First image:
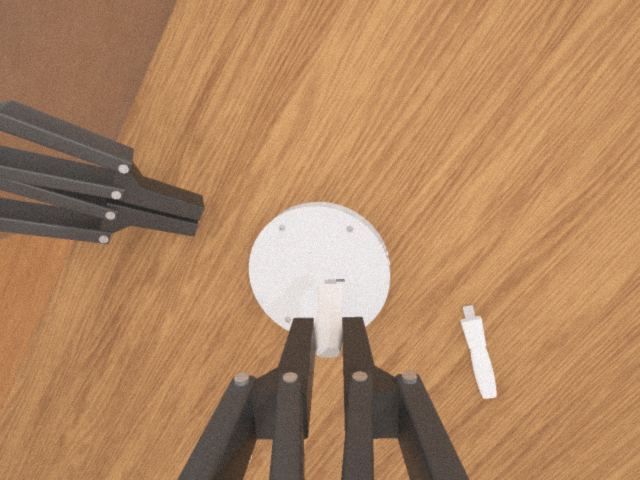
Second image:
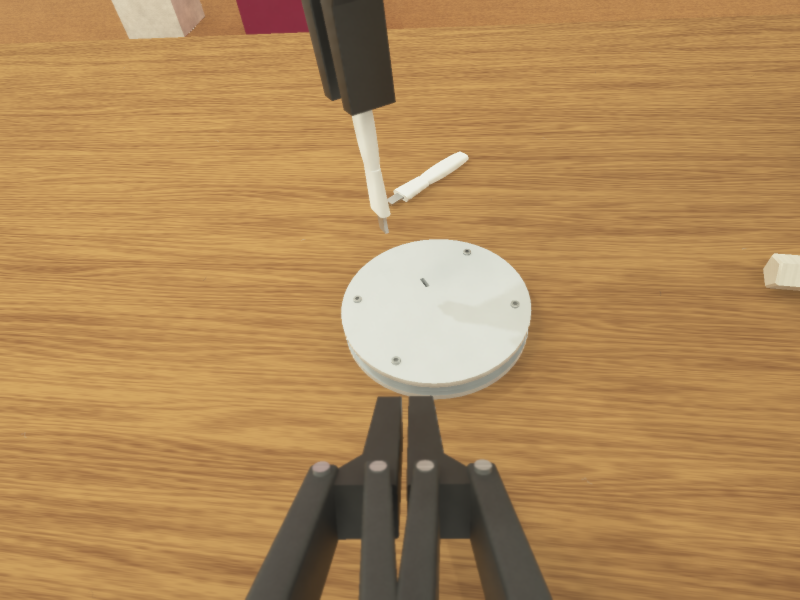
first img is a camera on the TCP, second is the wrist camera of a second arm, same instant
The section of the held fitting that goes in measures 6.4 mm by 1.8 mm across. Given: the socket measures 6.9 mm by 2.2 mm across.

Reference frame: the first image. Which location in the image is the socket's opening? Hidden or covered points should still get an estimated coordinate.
(339, 280)
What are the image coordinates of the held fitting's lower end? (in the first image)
(330, 280)
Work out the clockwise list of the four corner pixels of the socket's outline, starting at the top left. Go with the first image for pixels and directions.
(334, 278), (344, 279), (344, 282), (334, 281)
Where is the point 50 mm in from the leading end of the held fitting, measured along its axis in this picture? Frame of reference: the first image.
(328, 326)
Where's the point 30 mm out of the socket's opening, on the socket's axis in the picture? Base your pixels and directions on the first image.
(332, 300)
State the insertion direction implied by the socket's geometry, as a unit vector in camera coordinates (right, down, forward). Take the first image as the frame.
[0.16, -0.29, 0.94]
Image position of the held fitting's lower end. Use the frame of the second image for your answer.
(384, 230)
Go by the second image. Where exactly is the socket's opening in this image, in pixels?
(424, 282)
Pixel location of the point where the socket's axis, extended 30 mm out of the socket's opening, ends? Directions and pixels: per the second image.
(421, 238)
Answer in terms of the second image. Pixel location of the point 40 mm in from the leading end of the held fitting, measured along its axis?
(368, 145)
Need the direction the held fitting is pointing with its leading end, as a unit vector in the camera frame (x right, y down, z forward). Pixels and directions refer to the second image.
[0.14, 0.75, 0.65]
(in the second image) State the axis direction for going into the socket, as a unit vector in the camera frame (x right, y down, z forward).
[0.08, 0.66, 0.75]
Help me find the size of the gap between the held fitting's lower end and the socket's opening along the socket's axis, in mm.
43 mm
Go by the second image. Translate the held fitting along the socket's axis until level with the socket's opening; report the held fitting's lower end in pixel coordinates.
(393, 294)
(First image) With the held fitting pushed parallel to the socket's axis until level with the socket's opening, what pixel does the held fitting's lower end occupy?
(340, 254)
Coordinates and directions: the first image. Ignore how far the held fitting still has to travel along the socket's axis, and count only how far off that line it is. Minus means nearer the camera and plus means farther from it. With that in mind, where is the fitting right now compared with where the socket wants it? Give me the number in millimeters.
-17 mm
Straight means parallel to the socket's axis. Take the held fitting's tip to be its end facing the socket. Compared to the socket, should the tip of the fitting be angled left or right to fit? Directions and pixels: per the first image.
Right.
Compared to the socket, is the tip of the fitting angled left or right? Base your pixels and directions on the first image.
Left.
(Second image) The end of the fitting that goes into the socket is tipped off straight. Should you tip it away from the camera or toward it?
away
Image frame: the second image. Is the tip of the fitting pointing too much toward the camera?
Yes
